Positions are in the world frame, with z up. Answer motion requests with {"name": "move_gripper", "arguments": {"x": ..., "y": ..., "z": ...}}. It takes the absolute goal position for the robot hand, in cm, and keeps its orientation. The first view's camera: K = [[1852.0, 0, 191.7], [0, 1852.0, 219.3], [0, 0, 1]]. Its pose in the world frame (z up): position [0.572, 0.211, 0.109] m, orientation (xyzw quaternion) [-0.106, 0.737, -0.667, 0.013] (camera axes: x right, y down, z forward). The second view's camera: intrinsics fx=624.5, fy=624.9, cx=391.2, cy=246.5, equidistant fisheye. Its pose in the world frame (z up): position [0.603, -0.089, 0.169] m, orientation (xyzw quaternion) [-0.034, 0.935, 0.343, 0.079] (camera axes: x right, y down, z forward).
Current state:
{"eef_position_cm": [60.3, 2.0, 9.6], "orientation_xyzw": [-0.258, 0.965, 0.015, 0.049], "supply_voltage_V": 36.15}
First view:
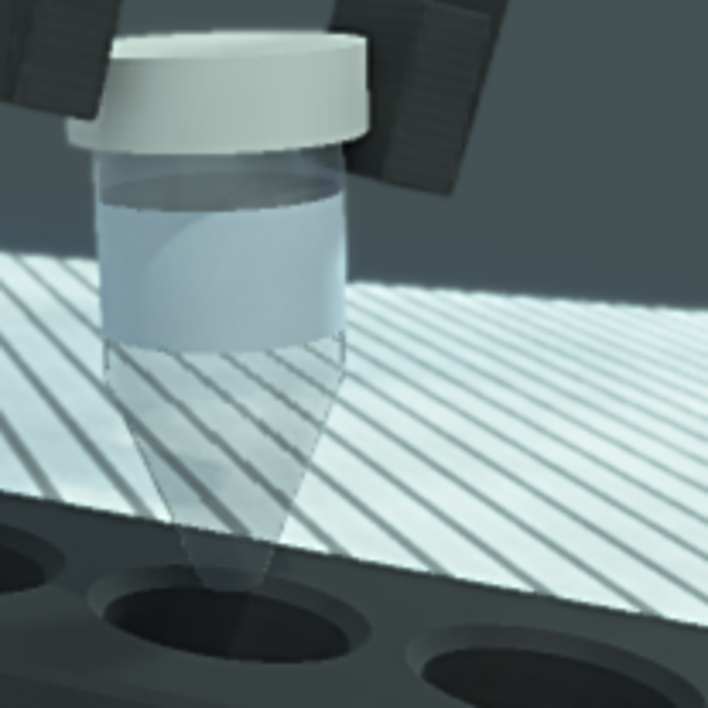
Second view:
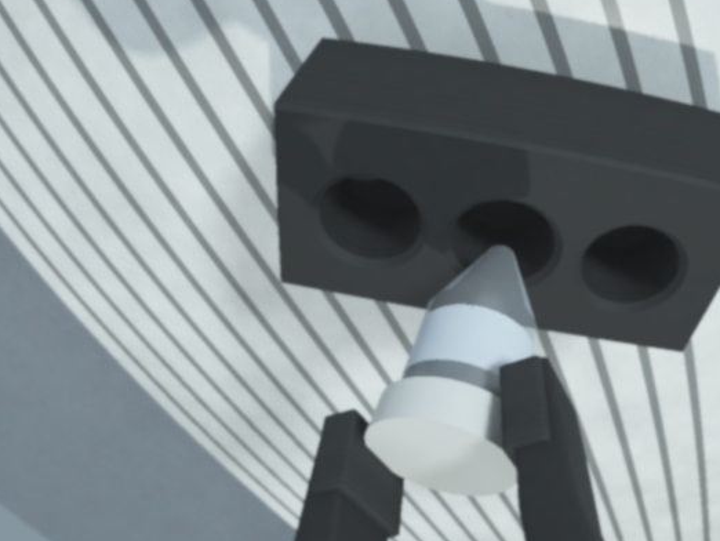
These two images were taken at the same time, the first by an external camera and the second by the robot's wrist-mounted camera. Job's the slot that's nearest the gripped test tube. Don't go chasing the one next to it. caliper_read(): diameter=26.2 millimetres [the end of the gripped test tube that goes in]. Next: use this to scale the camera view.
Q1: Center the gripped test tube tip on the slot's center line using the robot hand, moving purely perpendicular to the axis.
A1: {"name": "move_gripper", "arguments": {"x": 60.3, "y": 2.0, "z": 9.6}}
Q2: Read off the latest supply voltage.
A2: 36.15 V
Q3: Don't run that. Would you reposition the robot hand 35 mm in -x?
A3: {"name": "move_gripper", "arguments": {"x": 56.8, "y": 2.0, "z": 9.6}}
